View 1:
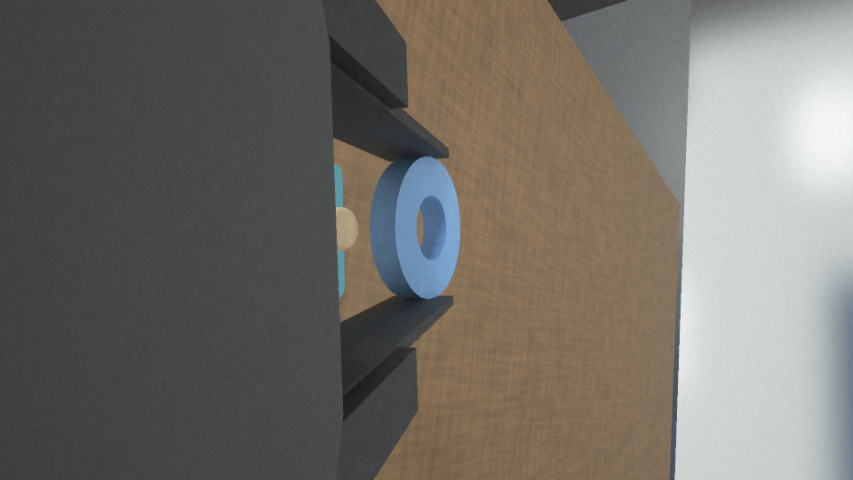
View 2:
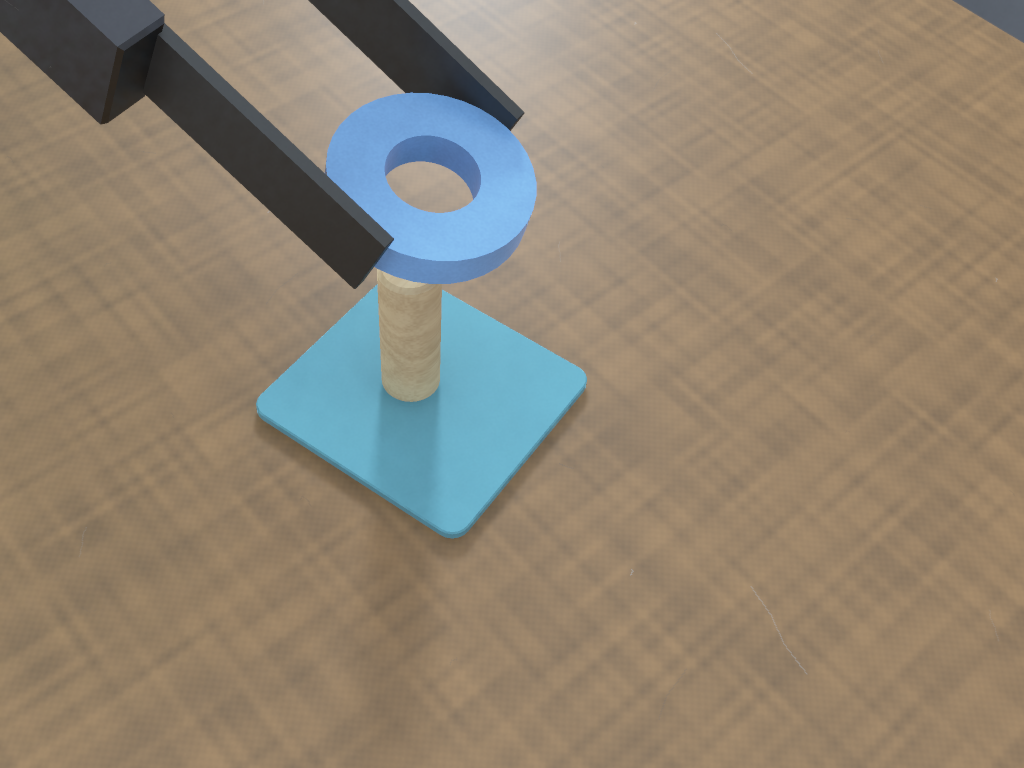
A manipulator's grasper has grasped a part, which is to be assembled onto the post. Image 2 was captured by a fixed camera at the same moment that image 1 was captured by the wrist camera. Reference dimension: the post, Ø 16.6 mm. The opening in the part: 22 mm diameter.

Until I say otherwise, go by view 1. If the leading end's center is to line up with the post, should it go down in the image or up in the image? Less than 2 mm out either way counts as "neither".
neither
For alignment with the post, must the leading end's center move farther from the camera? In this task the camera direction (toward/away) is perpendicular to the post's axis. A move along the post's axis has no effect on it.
no
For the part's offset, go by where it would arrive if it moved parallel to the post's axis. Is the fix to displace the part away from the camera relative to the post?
No
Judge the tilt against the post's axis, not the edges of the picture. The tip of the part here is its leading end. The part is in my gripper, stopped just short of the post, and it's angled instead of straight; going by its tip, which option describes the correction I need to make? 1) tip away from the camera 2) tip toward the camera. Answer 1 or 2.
1
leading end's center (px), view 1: (408, 228)
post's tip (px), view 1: (344, 228)
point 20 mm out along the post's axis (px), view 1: (382, 227)
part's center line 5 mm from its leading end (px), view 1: (421, 228)
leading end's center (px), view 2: (426, 198)
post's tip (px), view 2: (409, 267)
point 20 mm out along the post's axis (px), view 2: (409, 210)
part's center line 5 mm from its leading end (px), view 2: (430, 185)
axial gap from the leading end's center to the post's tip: 27 mm
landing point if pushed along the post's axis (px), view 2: (426, 278)
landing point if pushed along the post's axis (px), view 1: (355, 229)
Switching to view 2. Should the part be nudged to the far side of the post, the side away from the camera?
Yes
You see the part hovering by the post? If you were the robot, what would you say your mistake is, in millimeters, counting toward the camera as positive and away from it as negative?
+4 mm
